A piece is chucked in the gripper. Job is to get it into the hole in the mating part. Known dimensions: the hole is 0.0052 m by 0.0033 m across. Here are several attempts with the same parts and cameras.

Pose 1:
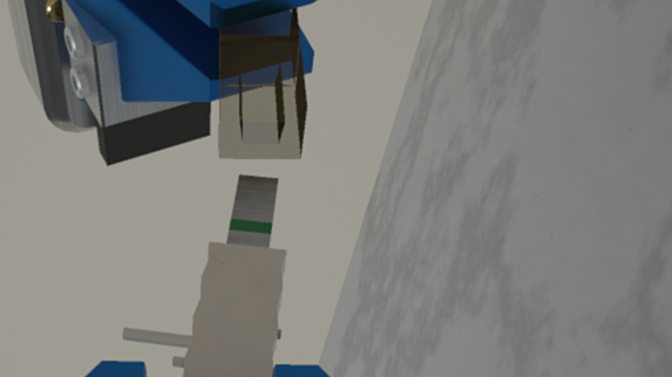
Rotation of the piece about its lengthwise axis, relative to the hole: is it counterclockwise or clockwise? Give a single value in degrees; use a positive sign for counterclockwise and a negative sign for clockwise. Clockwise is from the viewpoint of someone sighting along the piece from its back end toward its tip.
0
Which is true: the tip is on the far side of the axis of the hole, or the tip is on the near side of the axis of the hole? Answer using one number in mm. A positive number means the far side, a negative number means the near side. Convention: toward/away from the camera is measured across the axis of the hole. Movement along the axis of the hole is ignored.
+3.9
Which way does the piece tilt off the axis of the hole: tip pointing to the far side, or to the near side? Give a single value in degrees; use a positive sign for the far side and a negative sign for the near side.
+4
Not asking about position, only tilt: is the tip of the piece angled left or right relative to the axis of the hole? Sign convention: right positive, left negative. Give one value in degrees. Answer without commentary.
+7
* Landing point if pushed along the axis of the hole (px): (257, 158)

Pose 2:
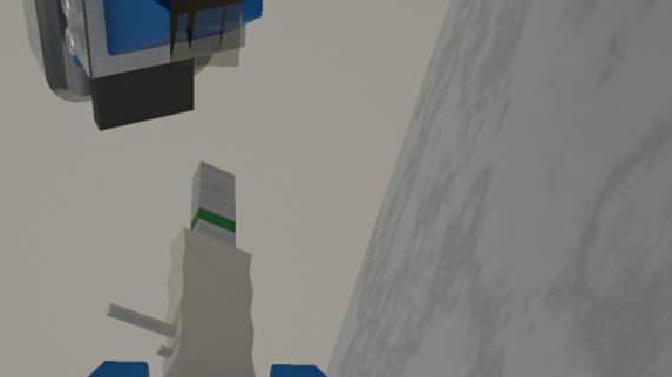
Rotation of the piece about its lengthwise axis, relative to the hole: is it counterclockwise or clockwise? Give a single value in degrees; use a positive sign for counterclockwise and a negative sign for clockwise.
-29
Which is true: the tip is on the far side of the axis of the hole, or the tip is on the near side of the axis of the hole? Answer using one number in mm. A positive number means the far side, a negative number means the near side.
+0.9
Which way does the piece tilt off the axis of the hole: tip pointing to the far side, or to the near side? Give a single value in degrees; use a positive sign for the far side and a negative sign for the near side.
-4
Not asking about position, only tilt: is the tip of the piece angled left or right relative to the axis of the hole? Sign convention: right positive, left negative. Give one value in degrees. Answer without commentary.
-3
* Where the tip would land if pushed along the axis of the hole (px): (223, 48)

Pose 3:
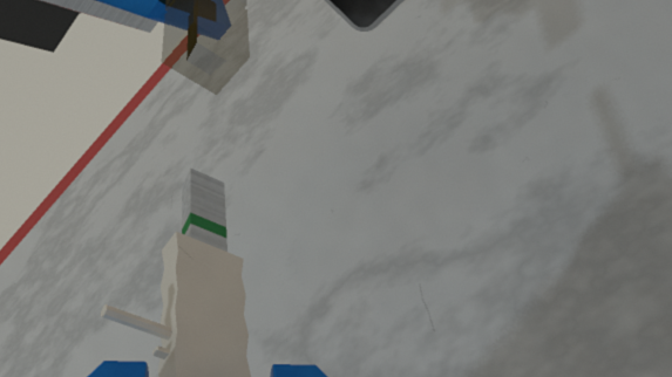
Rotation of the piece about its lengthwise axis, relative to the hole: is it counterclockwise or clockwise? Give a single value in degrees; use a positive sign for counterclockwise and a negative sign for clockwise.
+6
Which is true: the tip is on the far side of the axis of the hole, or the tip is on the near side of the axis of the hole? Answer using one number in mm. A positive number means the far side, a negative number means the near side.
-2.1
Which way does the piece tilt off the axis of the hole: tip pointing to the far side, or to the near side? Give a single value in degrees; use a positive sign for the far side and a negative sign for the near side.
+2
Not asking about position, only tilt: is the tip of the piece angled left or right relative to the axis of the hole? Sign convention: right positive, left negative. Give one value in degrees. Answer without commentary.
-1
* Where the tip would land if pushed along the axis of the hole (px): (203, 46)

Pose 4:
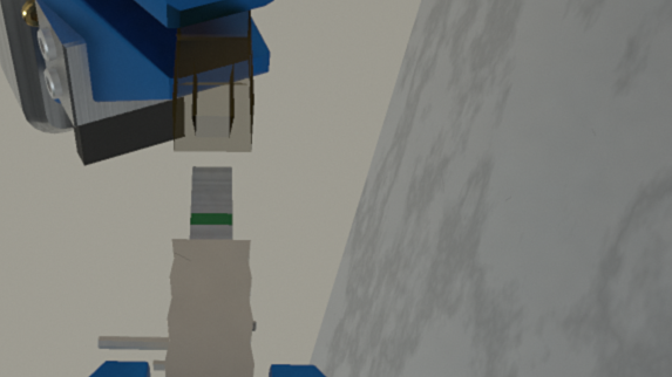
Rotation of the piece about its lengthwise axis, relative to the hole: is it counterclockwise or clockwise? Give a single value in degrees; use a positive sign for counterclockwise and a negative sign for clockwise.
0
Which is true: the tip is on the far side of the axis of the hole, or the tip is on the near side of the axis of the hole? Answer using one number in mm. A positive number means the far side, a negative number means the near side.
0.0
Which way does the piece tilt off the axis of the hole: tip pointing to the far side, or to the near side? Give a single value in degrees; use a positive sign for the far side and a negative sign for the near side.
0
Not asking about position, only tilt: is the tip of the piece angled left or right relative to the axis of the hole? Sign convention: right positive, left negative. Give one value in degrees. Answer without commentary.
0
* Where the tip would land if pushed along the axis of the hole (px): (212, 127)

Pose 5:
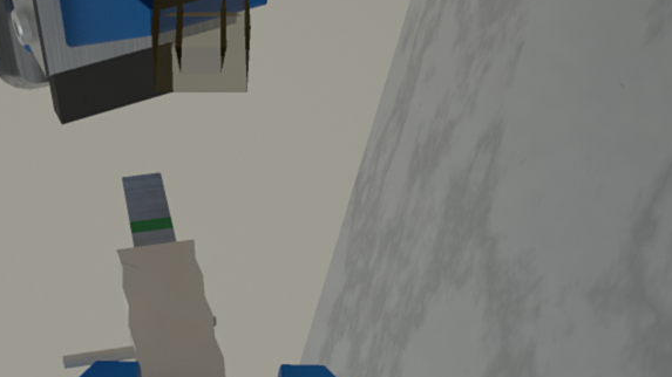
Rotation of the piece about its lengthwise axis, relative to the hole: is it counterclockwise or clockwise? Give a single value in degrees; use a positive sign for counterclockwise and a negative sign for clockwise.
0
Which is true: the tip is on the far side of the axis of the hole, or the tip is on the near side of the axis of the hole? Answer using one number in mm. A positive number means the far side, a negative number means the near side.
+16.3
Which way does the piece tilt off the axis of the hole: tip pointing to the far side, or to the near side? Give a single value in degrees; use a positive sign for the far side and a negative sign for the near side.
+4
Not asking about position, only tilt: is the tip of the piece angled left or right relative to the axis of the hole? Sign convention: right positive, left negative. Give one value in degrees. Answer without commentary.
-11
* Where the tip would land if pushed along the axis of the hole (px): (142, 173)

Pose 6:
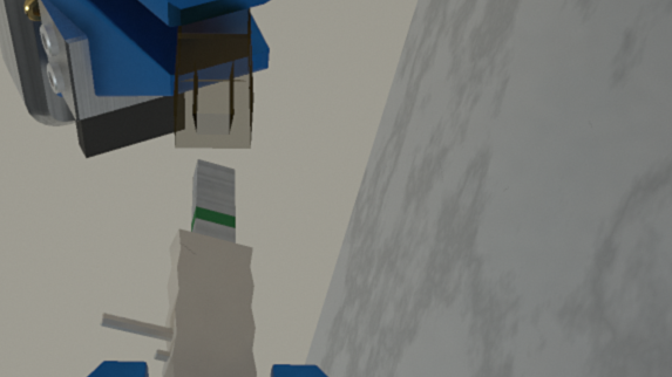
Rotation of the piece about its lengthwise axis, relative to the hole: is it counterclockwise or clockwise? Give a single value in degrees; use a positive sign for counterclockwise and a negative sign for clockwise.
-20
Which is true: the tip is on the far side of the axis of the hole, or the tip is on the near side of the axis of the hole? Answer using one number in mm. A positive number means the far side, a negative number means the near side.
-1.8
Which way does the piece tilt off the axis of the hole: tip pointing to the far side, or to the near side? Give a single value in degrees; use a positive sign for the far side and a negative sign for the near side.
0
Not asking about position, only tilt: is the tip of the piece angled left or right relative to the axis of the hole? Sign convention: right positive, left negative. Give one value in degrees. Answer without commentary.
0
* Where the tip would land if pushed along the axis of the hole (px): (213, 112)

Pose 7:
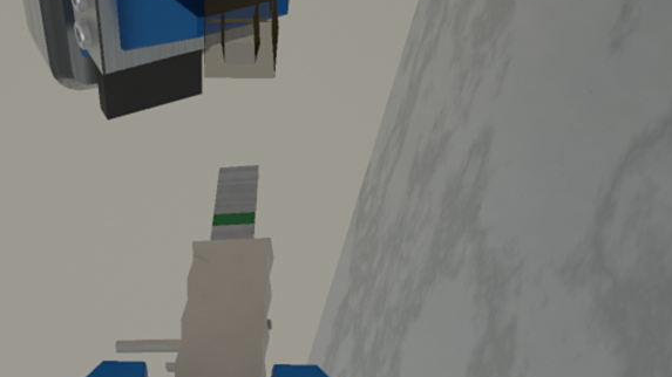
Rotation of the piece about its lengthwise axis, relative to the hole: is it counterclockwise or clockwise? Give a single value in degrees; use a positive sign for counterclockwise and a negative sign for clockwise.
+10
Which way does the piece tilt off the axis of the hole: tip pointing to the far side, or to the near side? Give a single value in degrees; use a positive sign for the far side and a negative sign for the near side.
0
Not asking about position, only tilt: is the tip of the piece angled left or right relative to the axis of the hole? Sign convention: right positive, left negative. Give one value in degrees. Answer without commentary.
+5
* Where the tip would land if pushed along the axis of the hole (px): (238, 53)

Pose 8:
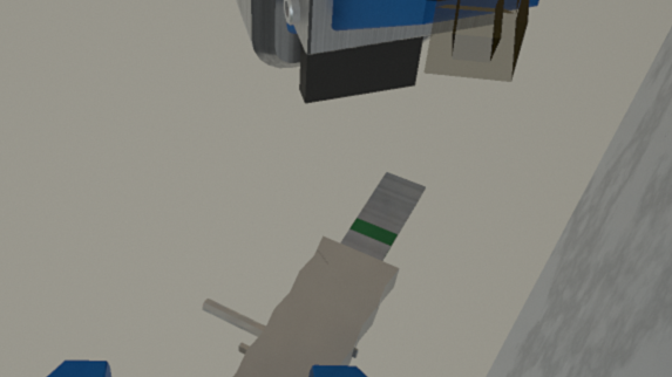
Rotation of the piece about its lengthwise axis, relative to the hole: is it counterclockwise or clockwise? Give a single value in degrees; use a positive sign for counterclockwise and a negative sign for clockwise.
-3
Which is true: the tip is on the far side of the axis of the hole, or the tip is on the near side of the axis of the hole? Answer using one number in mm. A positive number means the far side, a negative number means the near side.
+6.5
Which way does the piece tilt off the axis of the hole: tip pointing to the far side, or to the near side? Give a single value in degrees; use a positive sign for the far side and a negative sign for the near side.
-1
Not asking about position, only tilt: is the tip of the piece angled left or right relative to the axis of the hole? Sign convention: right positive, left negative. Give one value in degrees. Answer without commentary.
+16
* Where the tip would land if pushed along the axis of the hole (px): (421, 91)
